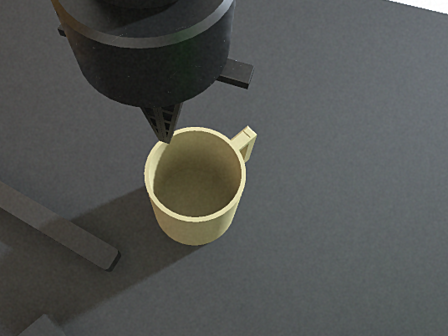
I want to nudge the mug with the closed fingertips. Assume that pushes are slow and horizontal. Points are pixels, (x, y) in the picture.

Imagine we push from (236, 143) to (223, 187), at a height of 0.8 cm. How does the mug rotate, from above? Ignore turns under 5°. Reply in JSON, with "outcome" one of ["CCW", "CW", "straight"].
{"outcome": "CW"}
